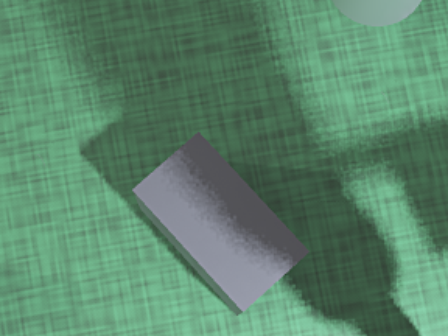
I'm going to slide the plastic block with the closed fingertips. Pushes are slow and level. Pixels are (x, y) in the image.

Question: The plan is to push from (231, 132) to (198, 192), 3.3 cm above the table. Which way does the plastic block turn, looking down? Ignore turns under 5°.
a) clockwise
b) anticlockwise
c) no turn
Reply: b
